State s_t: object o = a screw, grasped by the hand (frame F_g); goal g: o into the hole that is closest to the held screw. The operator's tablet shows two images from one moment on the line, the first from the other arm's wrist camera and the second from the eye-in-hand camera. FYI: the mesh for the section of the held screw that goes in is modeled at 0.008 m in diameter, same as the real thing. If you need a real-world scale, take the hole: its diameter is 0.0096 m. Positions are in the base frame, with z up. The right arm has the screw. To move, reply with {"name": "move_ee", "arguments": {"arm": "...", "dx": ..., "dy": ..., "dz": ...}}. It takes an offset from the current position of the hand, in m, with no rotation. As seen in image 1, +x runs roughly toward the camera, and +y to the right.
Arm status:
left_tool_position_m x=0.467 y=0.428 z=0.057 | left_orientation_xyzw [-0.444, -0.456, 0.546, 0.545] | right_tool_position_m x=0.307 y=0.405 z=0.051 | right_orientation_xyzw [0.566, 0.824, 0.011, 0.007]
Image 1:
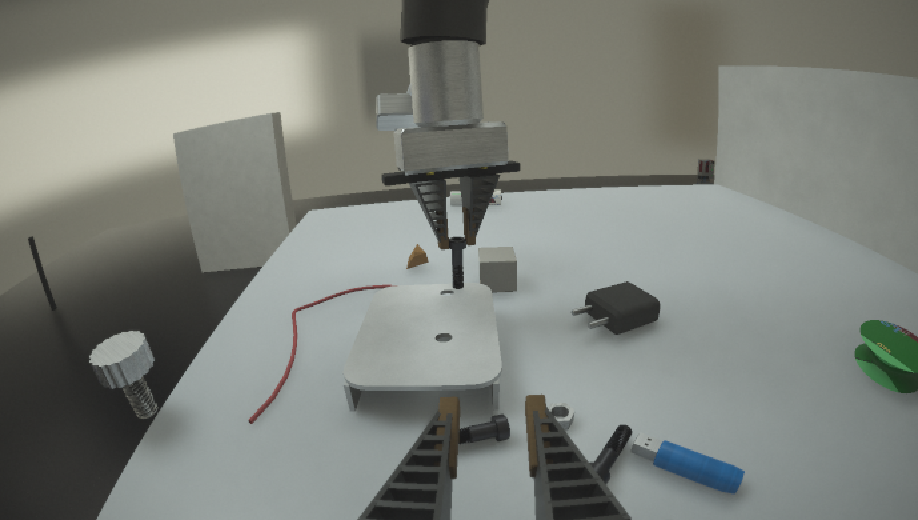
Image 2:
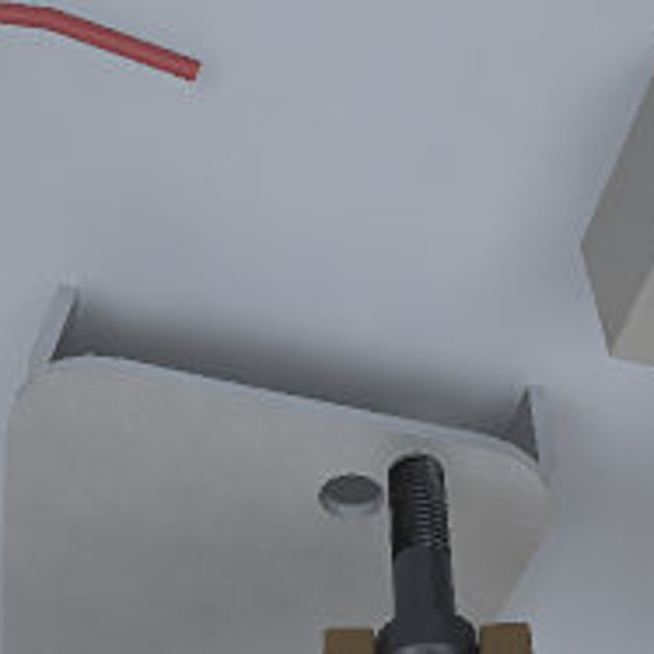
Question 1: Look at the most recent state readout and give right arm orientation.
[0.566, 0.824, 0.011, 0.007]
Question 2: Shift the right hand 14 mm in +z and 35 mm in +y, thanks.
{"name": "move_ee", "arguments": {"arm": "right", "dx": 0.000, "dy": 0.035, "dz": 0.014}}
